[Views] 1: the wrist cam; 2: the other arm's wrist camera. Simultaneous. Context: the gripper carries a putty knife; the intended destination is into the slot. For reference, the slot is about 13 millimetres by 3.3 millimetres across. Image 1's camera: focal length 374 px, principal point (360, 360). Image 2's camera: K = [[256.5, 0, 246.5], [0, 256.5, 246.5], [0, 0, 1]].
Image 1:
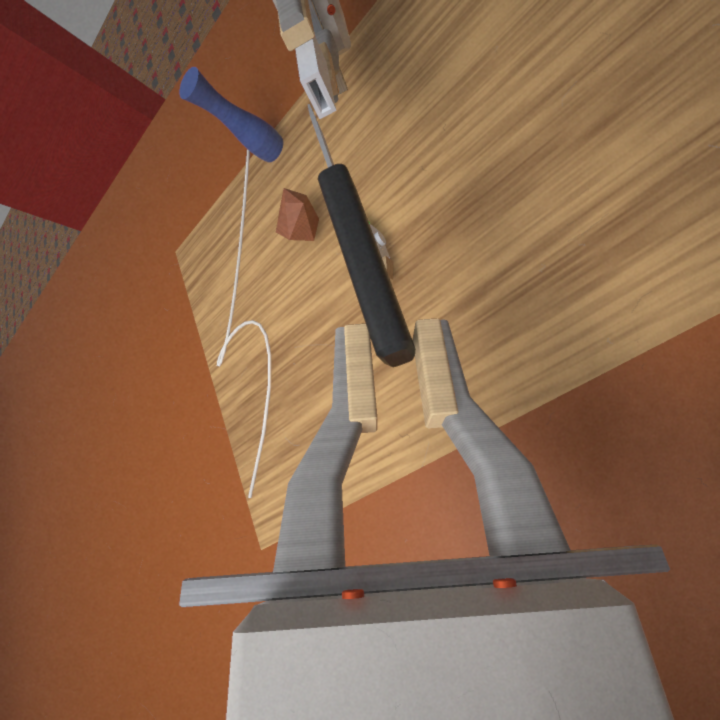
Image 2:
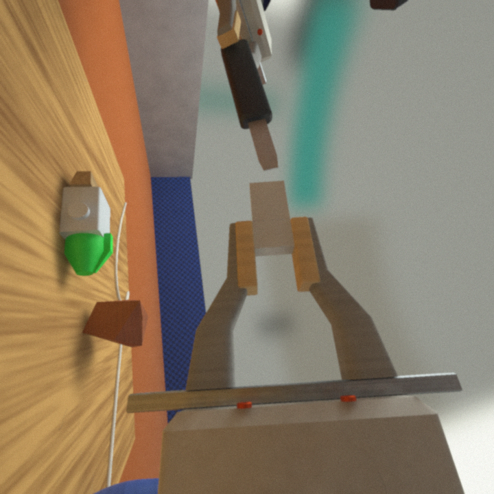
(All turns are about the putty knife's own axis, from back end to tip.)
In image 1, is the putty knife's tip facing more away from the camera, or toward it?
Away

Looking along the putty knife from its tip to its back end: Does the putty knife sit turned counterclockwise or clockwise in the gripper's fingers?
Clockwise
